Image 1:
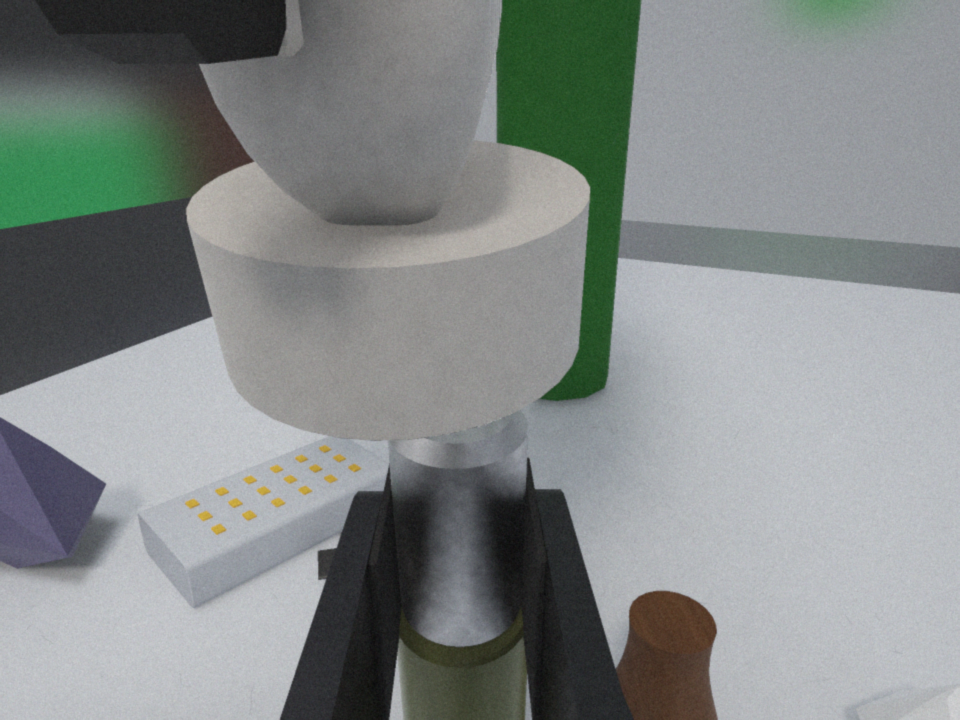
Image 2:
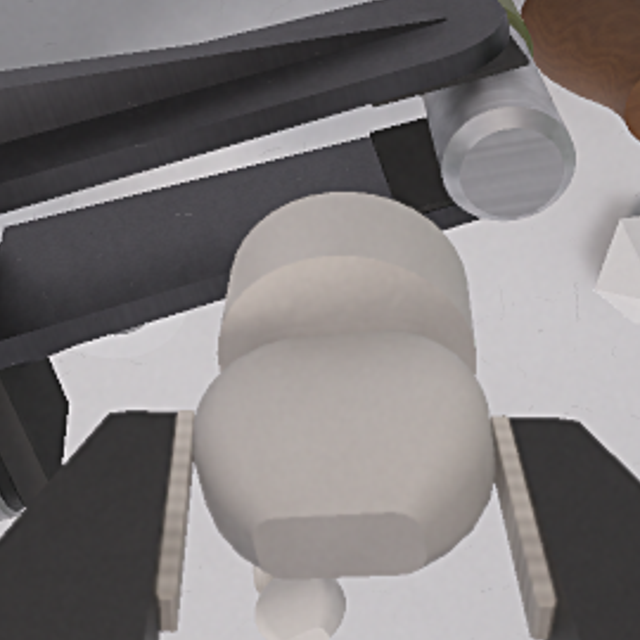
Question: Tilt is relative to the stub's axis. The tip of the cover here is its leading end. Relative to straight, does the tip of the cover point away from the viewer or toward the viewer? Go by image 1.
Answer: away
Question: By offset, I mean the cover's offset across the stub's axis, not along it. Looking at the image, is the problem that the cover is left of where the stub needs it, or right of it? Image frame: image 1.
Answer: It's left of it.
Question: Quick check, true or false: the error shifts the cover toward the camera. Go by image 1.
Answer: True
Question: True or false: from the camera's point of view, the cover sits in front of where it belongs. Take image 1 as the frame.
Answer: True
